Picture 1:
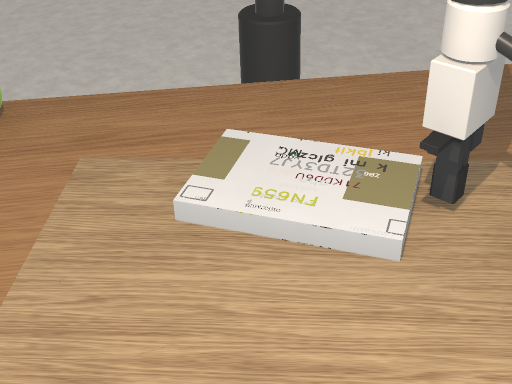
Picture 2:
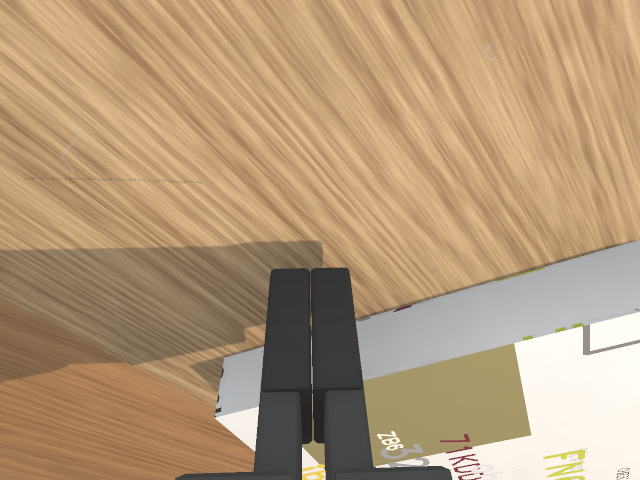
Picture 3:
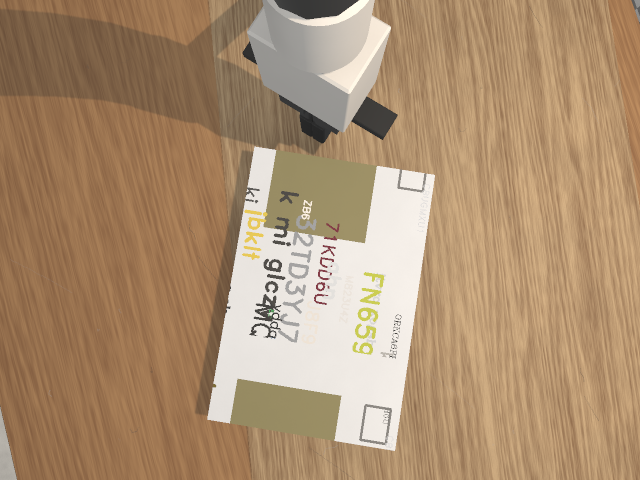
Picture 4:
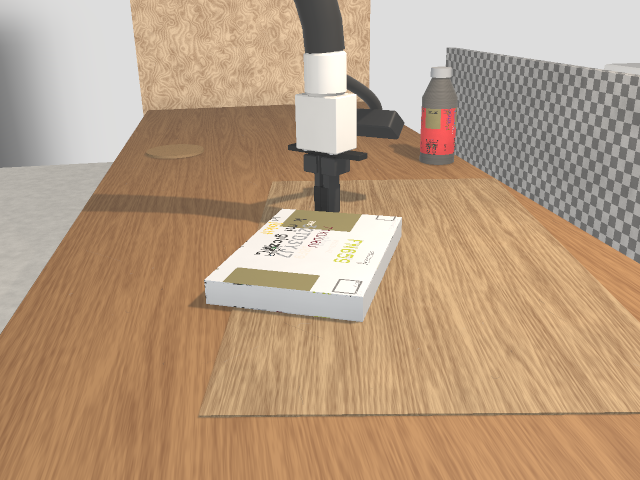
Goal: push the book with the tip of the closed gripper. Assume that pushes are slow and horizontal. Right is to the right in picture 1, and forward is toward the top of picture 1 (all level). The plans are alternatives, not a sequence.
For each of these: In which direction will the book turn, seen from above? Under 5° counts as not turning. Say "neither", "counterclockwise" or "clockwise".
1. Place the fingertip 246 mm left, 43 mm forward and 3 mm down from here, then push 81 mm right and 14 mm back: neither
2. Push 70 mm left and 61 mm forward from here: counterclockwise
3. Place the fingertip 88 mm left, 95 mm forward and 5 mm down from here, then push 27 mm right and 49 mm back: clockwise
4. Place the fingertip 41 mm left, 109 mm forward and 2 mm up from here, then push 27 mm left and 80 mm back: clockwise
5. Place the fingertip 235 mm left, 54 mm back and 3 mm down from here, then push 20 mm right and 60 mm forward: clockwise
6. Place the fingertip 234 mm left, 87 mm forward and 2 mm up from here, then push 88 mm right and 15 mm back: clockwise
